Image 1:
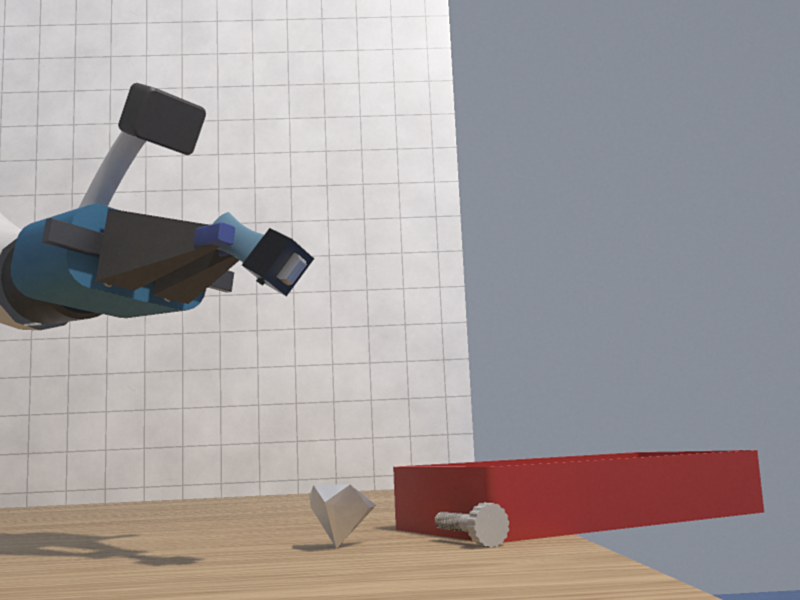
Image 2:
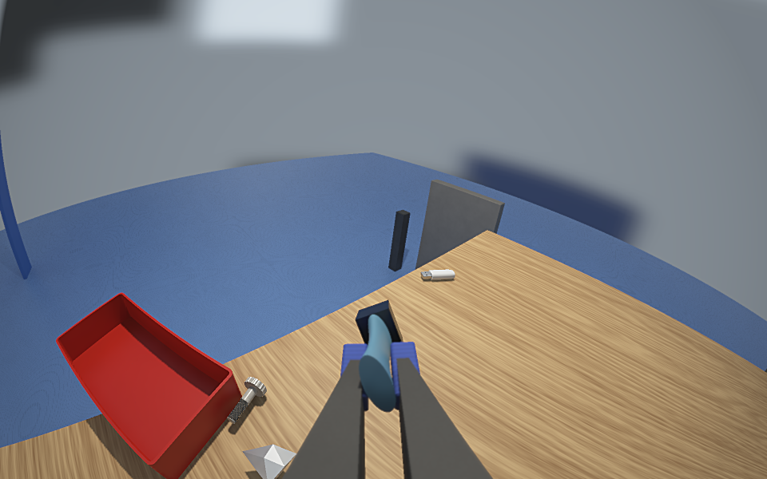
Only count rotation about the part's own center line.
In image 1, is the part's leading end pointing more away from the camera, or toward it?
Toward
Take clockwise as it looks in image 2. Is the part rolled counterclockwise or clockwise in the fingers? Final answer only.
Counterclockwise
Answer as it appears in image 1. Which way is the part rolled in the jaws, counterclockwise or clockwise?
Clockwise
